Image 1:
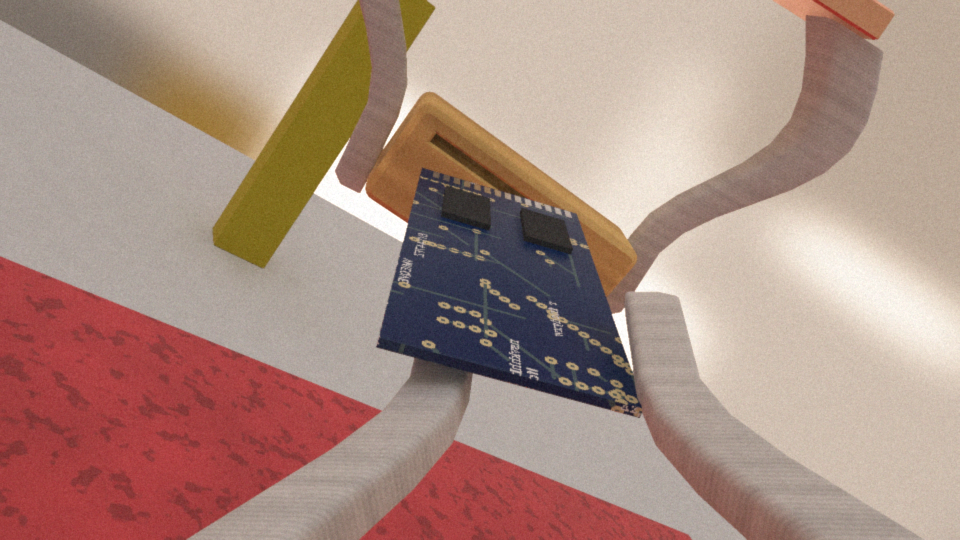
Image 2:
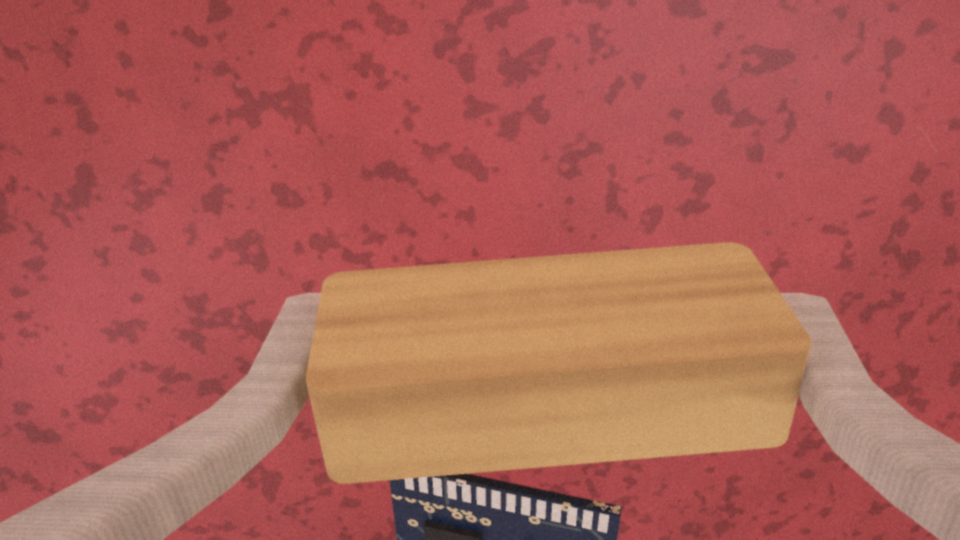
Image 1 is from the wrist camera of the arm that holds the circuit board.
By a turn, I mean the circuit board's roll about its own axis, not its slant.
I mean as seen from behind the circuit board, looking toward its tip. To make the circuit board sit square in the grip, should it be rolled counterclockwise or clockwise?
counterclockwise

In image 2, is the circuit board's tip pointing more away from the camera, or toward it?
toward
